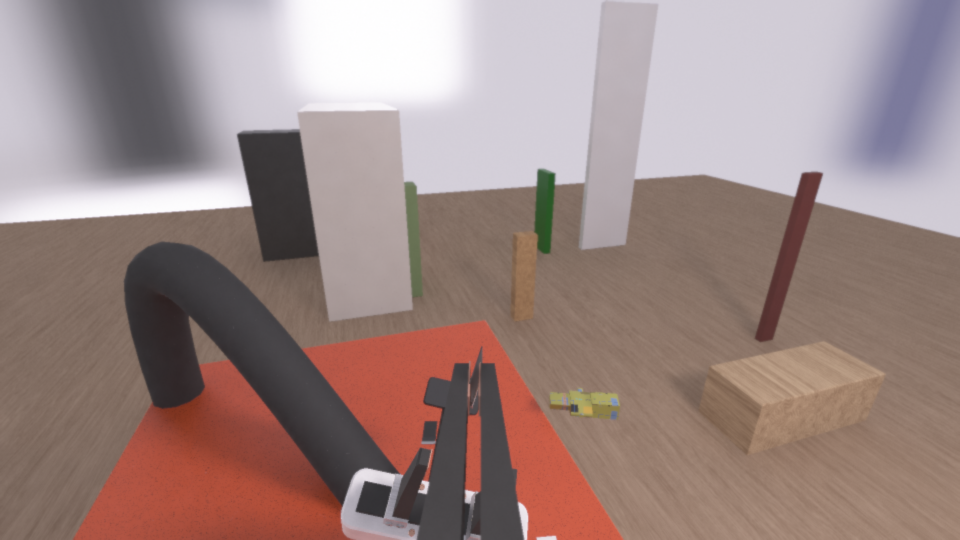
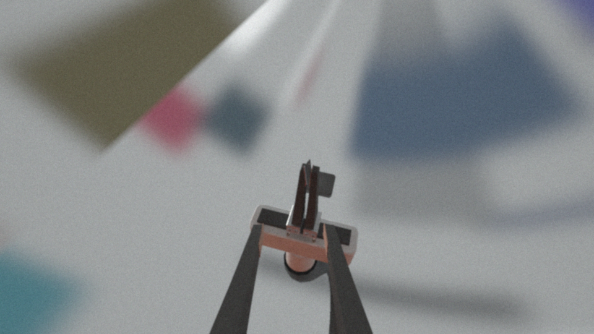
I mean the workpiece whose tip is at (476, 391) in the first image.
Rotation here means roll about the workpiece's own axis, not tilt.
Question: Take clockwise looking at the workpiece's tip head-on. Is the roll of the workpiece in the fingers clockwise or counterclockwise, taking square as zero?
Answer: counterclockwise
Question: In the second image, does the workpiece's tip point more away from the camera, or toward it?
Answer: toward
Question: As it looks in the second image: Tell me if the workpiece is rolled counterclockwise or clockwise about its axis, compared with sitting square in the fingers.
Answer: counterclockwise
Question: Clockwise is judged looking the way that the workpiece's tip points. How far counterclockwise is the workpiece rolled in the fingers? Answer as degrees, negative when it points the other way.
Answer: -18
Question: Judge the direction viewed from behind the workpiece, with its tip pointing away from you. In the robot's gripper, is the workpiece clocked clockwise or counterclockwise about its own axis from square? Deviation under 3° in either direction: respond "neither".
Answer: clockwise
